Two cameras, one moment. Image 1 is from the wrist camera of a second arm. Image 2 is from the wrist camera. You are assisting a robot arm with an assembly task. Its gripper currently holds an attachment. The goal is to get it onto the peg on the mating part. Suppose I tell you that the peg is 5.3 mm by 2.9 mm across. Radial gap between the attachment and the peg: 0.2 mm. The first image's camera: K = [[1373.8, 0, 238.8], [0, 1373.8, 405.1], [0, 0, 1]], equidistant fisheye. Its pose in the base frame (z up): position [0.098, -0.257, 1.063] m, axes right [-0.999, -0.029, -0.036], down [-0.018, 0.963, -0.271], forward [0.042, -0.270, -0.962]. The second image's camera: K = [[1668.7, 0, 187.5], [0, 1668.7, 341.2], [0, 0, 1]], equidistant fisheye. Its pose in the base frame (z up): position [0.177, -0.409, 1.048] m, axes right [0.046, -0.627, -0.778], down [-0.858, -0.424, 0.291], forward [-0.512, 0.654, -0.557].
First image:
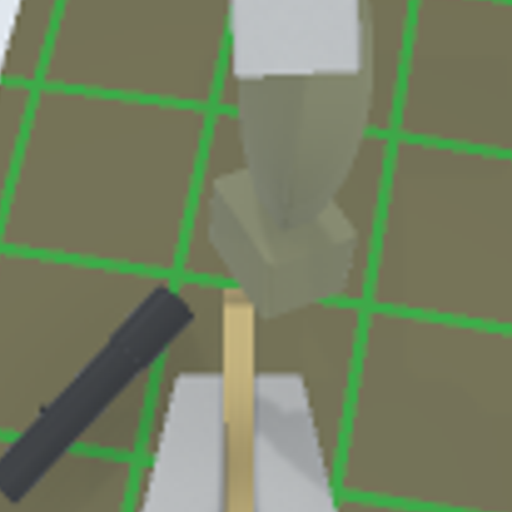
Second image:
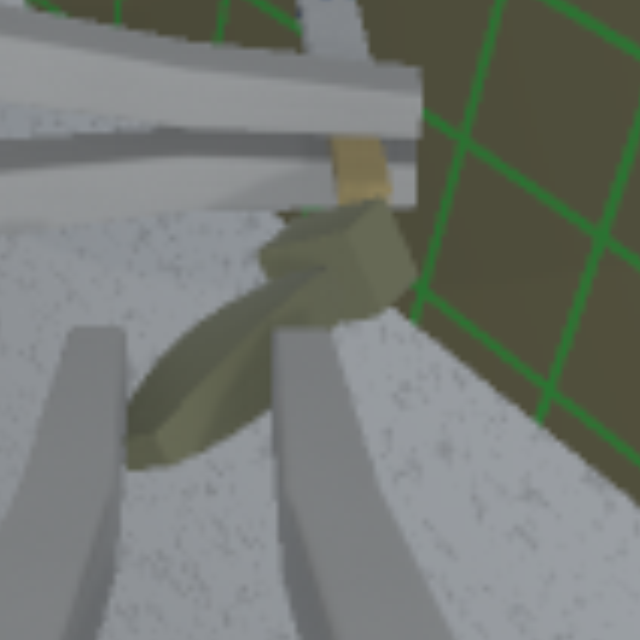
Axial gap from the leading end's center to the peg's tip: 4 mm

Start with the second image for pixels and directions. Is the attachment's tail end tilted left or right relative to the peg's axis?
Left
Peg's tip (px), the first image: [239, 297]
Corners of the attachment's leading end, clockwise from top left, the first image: [206, 237], [288, 208], [346, 291], [262, 323]
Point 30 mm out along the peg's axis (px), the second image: [394, 349]

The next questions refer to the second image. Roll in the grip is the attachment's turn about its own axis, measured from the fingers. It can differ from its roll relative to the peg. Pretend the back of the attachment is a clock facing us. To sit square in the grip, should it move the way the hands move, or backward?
It should move the way the hands move, 31°.

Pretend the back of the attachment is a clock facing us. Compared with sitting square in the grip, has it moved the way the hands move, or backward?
It has moved backward, 31°.
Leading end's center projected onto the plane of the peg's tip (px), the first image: [275, 300]

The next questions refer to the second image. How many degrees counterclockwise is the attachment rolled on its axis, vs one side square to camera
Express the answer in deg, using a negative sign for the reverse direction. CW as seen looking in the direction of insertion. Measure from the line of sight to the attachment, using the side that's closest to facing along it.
-25
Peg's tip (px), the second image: [364, 197]
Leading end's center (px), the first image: [275, 264]
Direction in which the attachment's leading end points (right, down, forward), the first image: [-0.08, 0.56, 0.83]
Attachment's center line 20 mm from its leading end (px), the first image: [298, 116]
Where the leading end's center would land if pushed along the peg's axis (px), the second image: [354, 228]
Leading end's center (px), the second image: [357, 245]
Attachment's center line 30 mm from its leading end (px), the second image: [197, 399]

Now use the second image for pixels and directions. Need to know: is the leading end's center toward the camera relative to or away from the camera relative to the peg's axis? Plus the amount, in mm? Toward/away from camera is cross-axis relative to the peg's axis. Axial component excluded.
Away, 3 mm

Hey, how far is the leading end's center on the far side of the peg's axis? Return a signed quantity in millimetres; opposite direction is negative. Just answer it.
3
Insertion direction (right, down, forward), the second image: [0.01, -0.51, 0.86]

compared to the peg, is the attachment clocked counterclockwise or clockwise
counterclockwise

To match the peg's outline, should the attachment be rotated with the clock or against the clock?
with

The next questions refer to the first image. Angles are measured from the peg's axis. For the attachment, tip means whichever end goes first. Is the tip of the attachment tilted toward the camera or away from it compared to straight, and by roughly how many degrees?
Away from the camera, 32°
